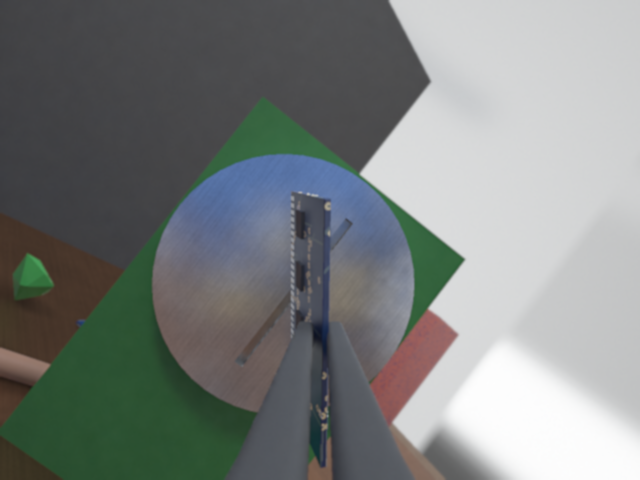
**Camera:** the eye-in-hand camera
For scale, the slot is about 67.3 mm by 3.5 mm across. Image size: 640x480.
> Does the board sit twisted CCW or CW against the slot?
It sits twisted 39° CCW.
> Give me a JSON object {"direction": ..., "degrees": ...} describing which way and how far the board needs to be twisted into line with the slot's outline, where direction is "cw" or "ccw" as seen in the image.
{"direction": "cw", "degrees": 39}
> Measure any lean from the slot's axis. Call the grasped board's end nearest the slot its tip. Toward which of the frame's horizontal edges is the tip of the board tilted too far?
Toward the top edge
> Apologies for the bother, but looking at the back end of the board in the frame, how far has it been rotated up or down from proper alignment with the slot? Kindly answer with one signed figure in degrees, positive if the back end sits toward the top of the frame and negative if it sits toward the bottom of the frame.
-8°
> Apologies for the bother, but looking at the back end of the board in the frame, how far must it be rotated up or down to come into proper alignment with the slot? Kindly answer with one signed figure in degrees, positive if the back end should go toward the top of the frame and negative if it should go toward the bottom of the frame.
+8°
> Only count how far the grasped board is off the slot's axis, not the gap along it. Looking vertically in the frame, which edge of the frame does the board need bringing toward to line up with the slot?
The bottom edge
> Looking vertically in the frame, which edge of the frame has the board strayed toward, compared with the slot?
The top edge
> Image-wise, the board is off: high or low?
High
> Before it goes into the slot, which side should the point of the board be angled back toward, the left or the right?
It should be angled back toward the right.
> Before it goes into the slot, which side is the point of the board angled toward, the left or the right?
It's angled toward the left.
